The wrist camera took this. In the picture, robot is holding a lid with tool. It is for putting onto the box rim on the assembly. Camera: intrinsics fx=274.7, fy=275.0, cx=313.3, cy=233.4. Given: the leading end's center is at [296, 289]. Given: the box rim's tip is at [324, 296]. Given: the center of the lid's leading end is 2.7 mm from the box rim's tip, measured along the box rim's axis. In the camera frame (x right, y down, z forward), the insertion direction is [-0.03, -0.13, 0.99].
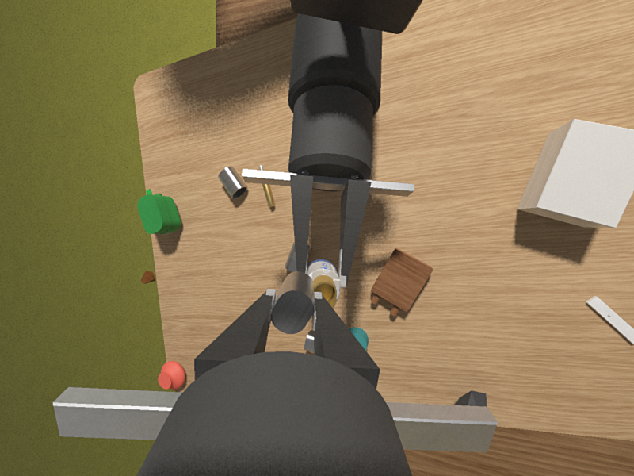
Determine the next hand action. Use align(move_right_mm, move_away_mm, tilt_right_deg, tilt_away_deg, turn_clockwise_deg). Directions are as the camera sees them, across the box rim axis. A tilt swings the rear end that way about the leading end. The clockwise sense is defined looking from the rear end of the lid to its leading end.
align(15.9, 6.5, 2, -2, -25)
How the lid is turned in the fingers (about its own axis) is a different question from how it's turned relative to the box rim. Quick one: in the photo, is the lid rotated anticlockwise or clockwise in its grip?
It's rotated clockwise in its grip.
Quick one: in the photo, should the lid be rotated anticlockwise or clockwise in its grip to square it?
It should be rotated anticlockwise in its grip.
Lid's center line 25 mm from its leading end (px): [293, 308]
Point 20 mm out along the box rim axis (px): [327, 310]
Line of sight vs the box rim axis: 21 degrees
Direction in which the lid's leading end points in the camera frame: [0.01, -0.16, 0.99]
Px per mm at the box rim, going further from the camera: 1.6
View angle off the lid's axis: 21 degrees
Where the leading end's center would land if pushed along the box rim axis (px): [296, 287]
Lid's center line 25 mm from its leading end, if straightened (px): [294, 306]
